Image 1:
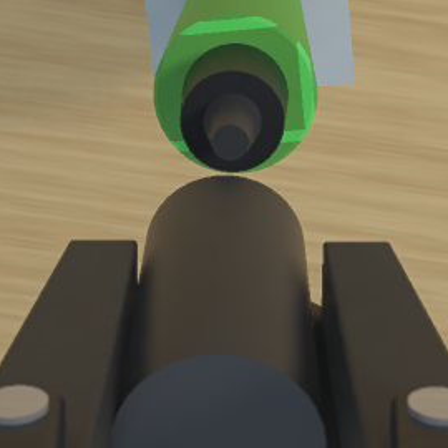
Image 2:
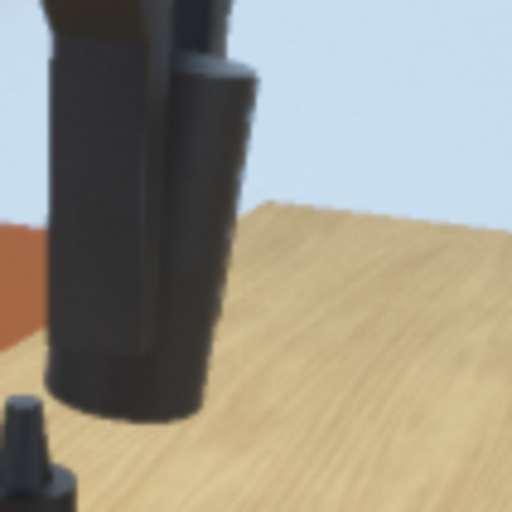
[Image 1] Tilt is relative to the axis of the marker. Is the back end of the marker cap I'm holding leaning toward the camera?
No.

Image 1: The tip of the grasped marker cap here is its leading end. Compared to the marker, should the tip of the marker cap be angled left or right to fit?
Right.

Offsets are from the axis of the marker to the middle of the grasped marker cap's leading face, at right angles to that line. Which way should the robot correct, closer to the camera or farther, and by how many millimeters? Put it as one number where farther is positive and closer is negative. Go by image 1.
-11.3 mm

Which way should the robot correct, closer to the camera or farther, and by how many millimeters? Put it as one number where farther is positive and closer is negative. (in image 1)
-11.3 mm
